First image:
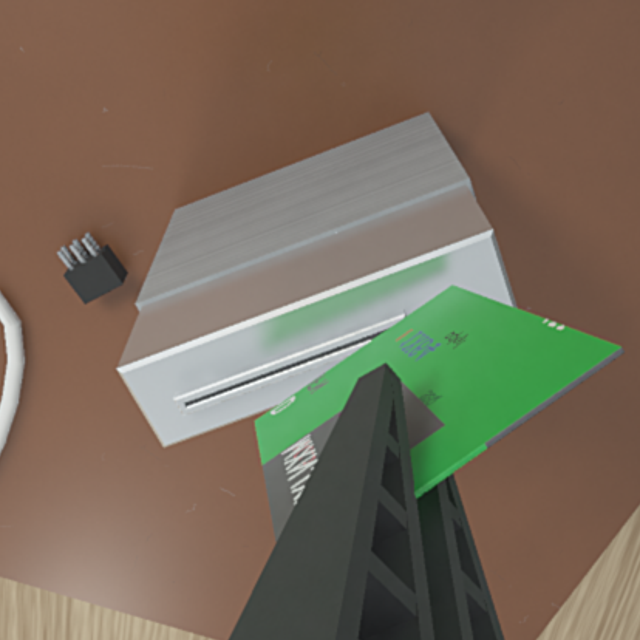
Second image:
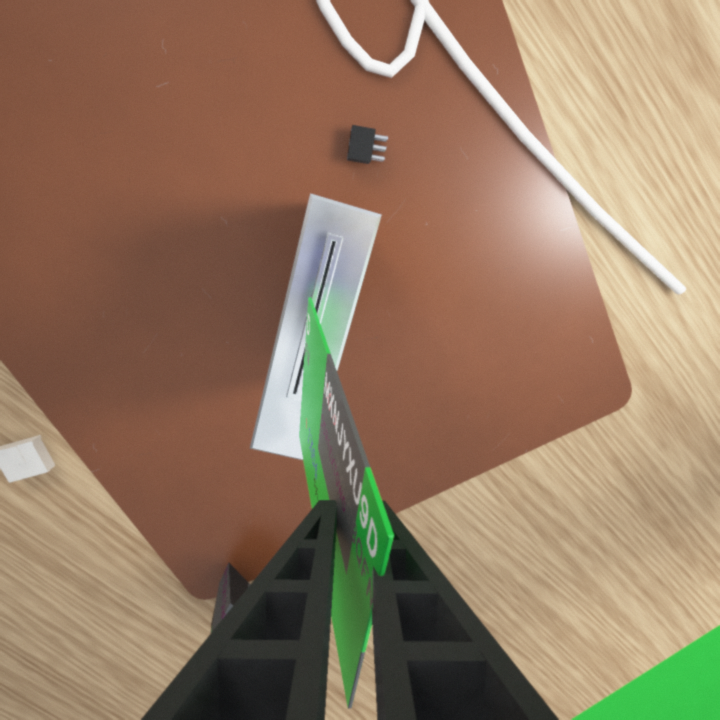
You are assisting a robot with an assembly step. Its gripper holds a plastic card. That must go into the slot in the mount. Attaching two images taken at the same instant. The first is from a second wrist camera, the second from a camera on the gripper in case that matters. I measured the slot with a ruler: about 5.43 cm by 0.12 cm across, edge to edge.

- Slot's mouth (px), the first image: (292, 366)
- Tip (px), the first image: (354, 353)
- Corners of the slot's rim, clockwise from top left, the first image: (188, 401), (395, 326), (397, 330), (191, 405)
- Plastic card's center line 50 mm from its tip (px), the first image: (400, 404)
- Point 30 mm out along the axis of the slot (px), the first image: (290, 433)
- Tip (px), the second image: (304, 372)
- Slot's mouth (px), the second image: (313, 321)
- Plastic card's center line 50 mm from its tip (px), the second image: (330, 485)
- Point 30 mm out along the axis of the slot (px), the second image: (310, 344)
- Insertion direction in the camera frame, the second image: [-0.05, -0.30, 0.95]
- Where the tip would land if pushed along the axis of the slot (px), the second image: (305, 365)
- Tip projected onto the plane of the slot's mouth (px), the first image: (353, 339)
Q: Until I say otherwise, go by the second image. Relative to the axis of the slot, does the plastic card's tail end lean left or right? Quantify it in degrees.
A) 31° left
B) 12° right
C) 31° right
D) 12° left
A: B
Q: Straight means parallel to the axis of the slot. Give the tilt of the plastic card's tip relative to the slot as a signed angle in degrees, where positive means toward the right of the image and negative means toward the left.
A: -12°
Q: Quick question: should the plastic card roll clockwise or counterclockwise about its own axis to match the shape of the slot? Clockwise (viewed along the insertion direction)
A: Clockwise
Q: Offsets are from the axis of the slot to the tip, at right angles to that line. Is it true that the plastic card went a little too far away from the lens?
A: Yes
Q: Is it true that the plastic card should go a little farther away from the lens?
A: No
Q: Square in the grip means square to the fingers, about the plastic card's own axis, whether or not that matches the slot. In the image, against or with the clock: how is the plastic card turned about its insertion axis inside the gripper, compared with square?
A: with the clock
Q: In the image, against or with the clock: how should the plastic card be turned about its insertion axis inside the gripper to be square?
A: against the clock
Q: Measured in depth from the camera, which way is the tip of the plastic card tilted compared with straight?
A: Toward the camera
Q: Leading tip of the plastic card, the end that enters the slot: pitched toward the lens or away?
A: Toward the lens
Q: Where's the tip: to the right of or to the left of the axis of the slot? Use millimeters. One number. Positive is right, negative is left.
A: -1
